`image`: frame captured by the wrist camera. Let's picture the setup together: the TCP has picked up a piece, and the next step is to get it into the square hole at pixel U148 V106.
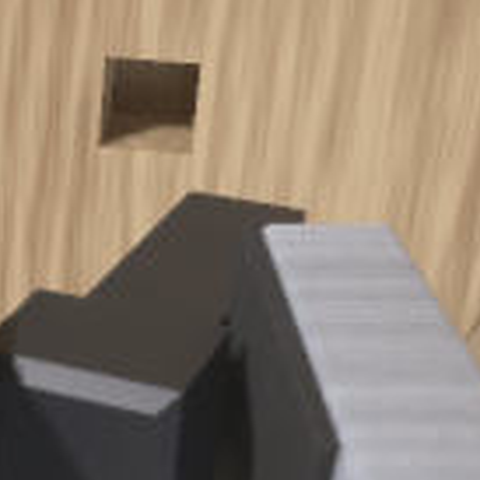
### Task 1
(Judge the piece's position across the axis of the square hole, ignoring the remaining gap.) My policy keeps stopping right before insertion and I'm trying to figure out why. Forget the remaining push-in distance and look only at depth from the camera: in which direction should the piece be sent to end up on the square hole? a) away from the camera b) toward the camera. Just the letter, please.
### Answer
a

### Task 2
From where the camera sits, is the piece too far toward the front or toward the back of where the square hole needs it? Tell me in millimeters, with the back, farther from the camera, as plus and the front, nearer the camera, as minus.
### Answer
-1.6 mm

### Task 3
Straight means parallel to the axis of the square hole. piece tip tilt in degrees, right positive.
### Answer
13.9

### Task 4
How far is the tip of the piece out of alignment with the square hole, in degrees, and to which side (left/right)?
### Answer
13.9 degrees, right

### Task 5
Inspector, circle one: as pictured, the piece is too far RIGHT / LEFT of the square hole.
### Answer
Right

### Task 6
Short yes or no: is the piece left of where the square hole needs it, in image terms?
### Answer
No

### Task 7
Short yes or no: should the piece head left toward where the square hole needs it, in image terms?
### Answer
Yes
